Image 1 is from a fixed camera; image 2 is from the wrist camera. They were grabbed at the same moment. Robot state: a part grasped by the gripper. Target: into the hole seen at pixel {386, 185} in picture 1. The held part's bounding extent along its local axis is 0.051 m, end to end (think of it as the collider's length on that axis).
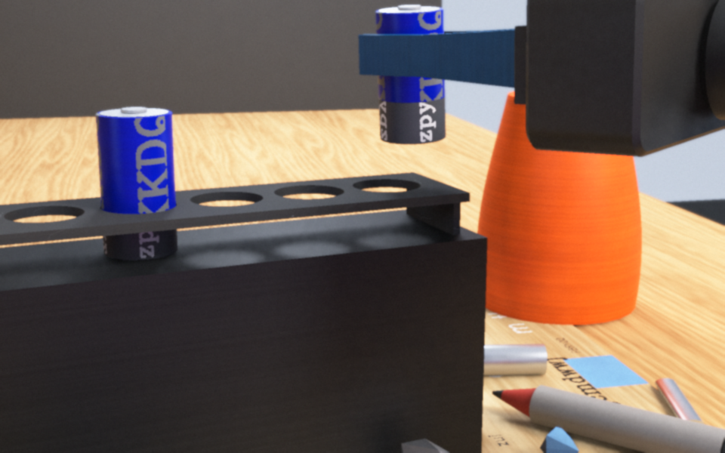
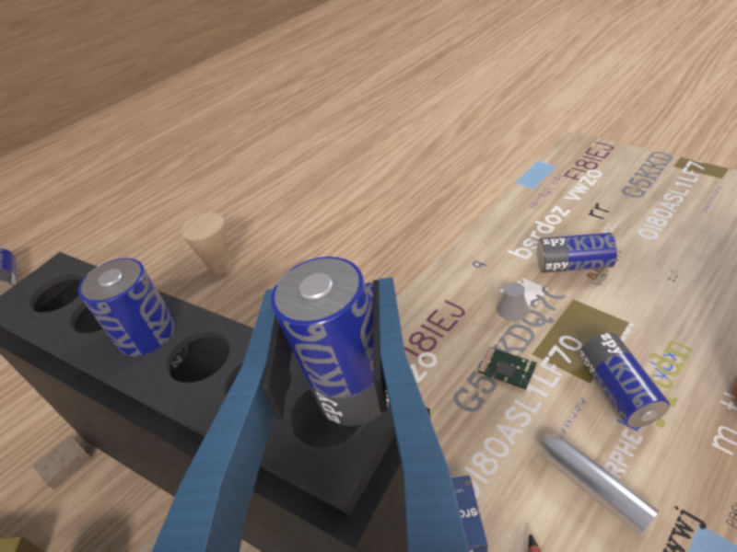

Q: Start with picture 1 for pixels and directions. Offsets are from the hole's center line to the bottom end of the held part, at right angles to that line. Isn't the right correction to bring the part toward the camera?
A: Yes

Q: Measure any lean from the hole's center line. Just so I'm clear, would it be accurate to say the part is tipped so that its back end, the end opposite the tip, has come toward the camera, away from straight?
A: Yes

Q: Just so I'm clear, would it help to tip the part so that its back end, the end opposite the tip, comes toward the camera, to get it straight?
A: No

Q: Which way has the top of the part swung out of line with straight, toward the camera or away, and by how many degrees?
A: Toward the camera, 3°

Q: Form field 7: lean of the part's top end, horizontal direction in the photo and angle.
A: Left, 2°

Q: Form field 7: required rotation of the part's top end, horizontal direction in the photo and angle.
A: Right, 2°

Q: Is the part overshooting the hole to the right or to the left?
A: right

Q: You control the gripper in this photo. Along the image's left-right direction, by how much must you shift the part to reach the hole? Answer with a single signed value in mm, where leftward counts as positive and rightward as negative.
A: +10 mm

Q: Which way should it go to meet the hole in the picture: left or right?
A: Left
